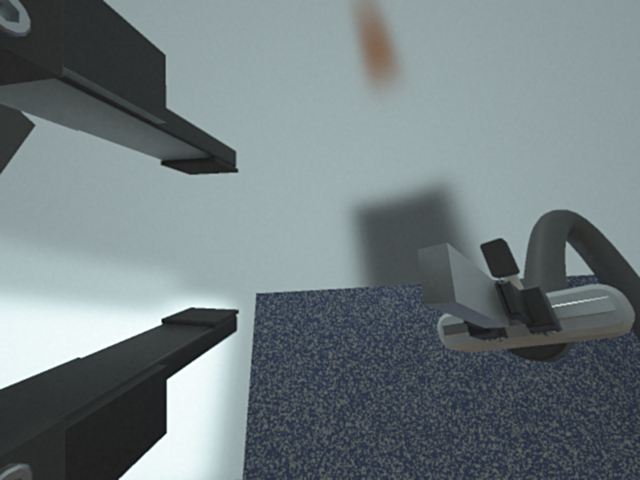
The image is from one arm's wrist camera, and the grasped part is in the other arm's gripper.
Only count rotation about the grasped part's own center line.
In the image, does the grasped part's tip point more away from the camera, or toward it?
toward
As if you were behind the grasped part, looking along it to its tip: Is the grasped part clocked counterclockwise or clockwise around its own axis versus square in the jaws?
counterclockwise
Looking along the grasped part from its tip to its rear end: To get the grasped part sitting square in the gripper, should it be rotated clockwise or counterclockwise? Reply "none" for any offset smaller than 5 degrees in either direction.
counterclockwise
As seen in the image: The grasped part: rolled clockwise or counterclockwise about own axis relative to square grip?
clockwise
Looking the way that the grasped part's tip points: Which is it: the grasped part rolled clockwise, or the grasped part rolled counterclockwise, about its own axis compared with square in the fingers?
counterclockwise
